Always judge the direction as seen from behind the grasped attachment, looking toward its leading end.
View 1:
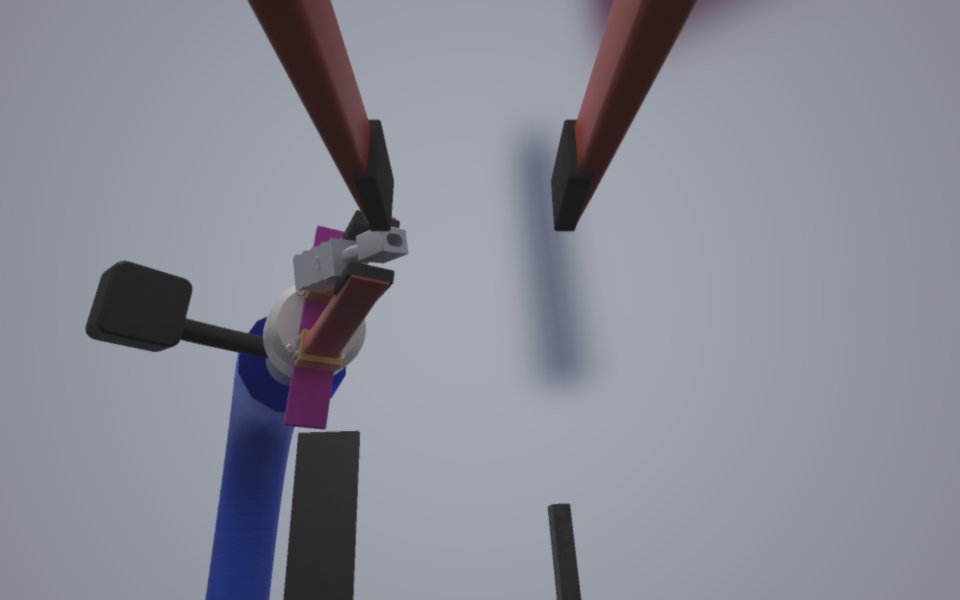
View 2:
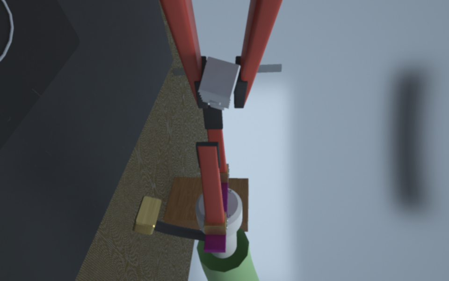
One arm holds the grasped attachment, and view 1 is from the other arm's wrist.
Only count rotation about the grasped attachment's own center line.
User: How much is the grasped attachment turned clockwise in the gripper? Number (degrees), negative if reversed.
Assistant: 16
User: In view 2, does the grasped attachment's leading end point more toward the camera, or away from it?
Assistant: Away
